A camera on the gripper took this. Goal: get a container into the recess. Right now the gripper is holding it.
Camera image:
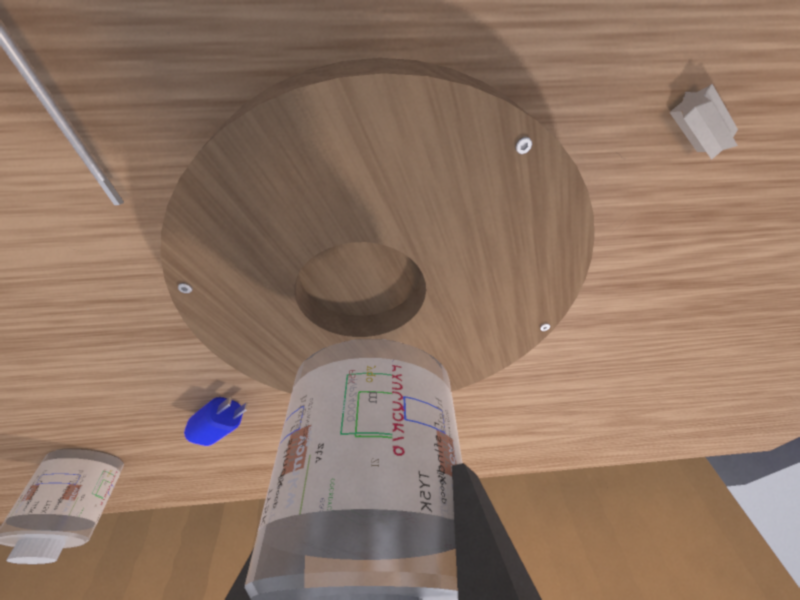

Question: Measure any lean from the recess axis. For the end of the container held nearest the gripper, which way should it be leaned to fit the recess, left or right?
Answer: right

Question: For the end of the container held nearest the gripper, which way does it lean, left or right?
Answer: left

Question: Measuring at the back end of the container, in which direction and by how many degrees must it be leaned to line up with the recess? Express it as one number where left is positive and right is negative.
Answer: -4°

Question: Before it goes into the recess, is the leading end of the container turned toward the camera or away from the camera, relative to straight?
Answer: away

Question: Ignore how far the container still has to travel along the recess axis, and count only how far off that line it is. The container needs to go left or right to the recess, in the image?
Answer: Left

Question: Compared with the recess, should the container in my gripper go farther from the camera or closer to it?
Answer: It should go closer to the camera.

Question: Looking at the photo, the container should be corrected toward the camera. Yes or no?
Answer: Yes
